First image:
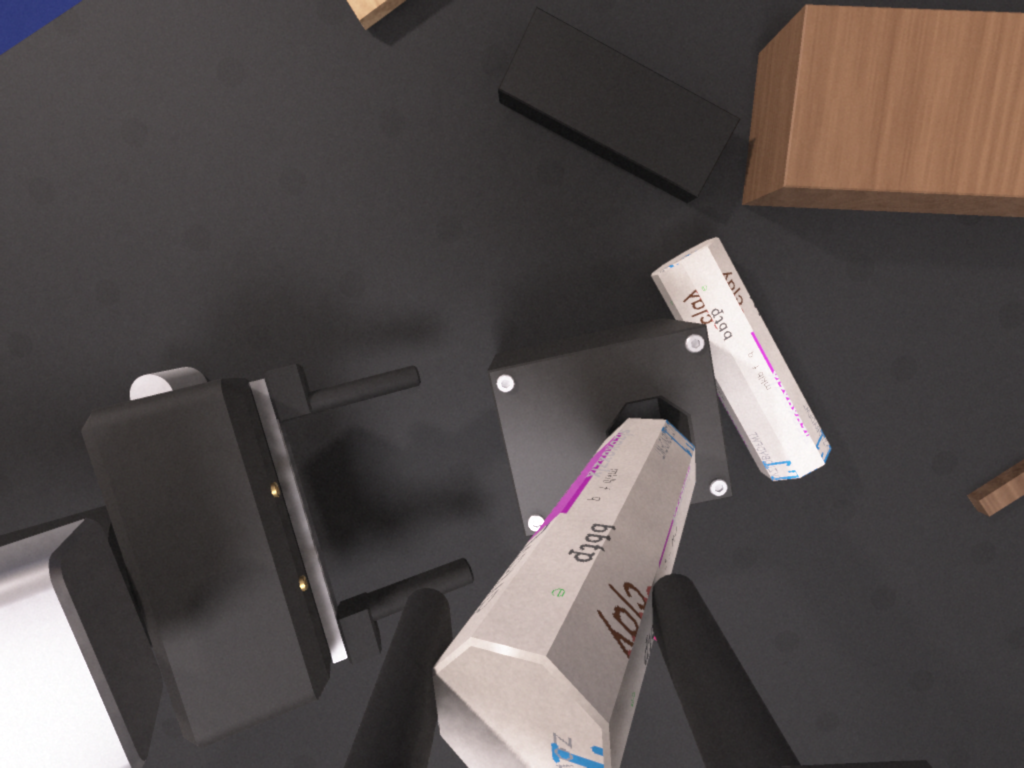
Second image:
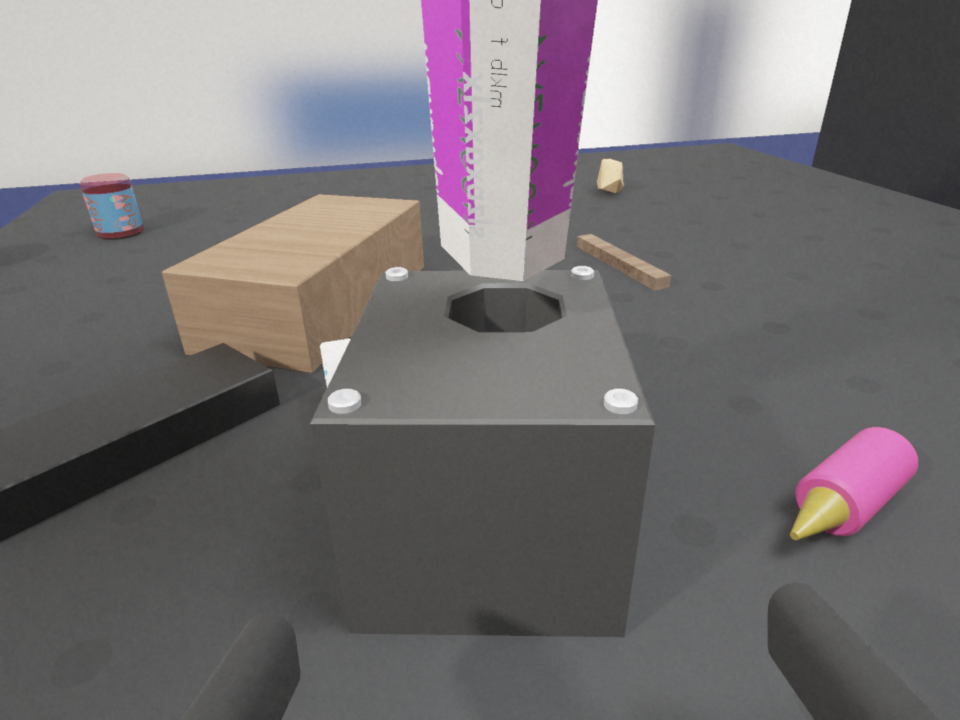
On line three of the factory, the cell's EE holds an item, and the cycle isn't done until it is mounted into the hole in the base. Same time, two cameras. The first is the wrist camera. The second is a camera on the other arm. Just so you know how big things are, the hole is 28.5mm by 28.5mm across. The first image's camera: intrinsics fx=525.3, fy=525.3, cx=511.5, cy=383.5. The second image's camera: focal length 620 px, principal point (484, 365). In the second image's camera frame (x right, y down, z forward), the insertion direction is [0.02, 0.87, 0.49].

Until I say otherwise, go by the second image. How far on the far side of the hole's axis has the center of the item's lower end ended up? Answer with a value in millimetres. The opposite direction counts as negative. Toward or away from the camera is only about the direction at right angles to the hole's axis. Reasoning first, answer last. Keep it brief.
The second image: leading end at (505, 237), hole at (505, 305)
The first image: leading end at (649, 460), hole at (650, 440)
Let g be the gap along the axis, d the offset away from the second image's camera, and s the offset to the right in the second image
s ≈ 0.1 mm
In the second image it looks 15.9 mm out along the axis: 0.91 g + 0.41 d = 15.9
In the first image it looks -4.7 mm across the axis (right is positive): 0.86 d - 0.51 s = -4.7
Solving: g = 19.9 mm, d = -5.4 mm
Answer: -5.4
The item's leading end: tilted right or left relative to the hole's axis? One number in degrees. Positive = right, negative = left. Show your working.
Leading end at (505, 237)
30 mm back along its center line: (508, 120)
If it were straight, that would be at (505, 98)
The difference has a component of 3.0 px right
At about 4.96 px/mm, that's 3.0 / 4.96 = 0.6 mm
Its rear end leans asin(0.6 / 30) = 1° that way, so its leading end points left
Answer: -1
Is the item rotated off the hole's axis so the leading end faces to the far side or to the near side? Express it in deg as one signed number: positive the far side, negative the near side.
24
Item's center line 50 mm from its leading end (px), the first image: (609, 539)
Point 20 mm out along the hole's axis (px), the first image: (665, 456)
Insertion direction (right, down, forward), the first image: [0.02, -0.16, 0.99]
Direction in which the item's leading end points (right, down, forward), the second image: [0.01, 0.59, 0.81]
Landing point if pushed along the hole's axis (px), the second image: (505, 314)
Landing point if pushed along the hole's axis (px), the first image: (636, 443)
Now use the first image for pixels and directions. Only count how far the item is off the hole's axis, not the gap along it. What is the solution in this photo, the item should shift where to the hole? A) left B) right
B
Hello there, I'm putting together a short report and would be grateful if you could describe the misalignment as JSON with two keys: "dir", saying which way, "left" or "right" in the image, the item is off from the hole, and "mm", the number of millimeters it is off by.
{"dir": "left", "mm": 5.2}
